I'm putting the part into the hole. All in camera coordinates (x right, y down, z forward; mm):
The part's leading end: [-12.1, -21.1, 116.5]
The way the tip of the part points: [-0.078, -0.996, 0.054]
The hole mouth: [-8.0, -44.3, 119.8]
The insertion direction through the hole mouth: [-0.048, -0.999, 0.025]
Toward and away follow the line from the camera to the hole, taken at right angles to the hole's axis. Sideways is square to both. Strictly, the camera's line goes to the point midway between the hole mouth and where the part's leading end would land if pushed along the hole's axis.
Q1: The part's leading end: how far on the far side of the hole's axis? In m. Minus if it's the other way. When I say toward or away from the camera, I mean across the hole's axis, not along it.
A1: -0.0023
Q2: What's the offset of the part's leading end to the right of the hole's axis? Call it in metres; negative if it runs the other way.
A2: -0.0053
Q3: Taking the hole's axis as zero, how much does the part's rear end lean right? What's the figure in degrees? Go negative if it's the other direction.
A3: 2
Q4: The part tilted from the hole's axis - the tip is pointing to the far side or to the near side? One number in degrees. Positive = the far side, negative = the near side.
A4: 2
